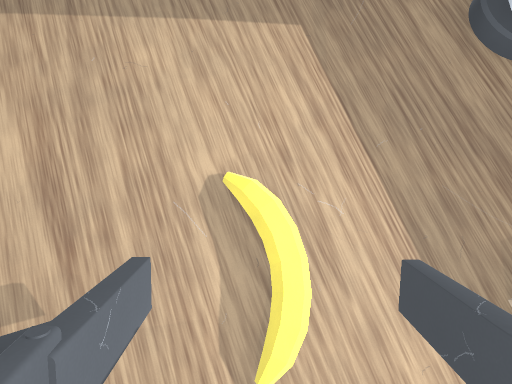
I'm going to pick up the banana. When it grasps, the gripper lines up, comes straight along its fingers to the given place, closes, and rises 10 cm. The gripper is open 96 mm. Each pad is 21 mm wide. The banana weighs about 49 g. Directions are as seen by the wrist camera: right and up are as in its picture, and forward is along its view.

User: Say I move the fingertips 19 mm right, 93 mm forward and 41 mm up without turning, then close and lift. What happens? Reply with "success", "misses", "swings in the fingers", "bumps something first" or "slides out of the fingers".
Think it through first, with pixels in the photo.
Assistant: Open fingertips: (224, 183) and (369, 184)
Their height above the table: 33 mm
Way in: clear.
Between the pads: nothing. They close 8 mm short of it.
Answer: misses
